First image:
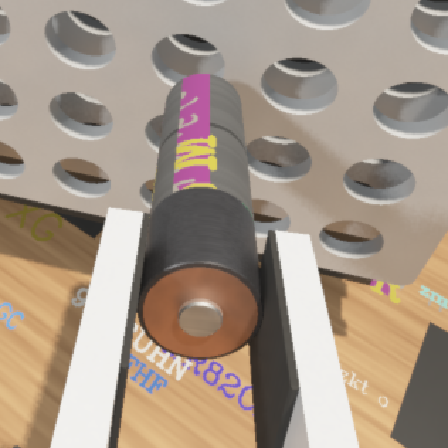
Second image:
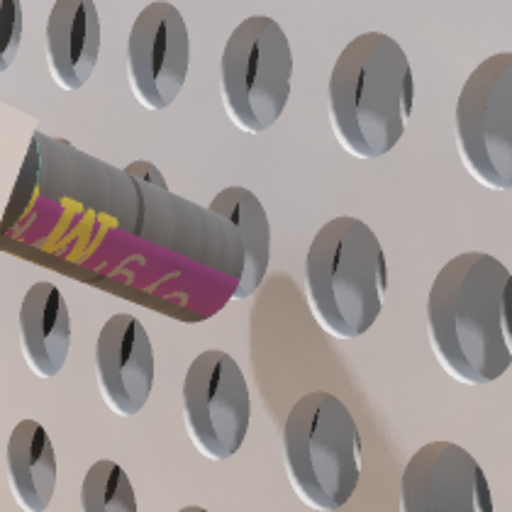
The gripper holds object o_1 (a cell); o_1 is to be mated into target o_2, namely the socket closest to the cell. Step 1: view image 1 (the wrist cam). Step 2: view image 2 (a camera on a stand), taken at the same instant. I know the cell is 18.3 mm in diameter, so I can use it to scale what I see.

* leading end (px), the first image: (203, 107)
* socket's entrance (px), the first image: (187, 63)
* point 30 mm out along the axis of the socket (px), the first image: (160, 153)
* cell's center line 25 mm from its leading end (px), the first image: (202, 163)
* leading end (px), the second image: (202, 268)
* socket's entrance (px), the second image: (234, 242)
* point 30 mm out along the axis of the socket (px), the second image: (84, 245)
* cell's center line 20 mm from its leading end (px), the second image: (118, 233)
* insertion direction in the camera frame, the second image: [0.87, -0.05, 0.50]
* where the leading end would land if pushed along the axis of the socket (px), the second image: (255, 267)
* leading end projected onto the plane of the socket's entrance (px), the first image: (210, 77)

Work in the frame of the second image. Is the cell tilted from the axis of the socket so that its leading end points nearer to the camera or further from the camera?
further

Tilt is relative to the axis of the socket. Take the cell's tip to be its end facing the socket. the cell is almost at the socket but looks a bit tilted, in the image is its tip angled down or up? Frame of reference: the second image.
its tip is angled down.

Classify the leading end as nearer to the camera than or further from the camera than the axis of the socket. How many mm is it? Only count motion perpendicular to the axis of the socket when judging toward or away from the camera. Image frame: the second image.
5.6 mm nearer

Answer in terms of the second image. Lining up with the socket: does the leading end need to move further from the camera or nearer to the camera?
further

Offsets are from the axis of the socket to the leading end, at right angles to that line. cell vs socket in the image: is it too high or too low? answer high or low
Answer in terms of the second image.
low

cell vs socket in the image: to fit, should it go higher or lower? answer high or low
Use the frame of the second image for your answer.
high

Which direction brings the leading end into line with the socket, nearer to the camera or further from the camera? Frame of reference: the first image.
nearer

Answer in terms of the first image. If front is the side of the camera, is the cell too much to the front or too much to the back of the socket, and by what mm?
Too much to the back, 2.4 mm.
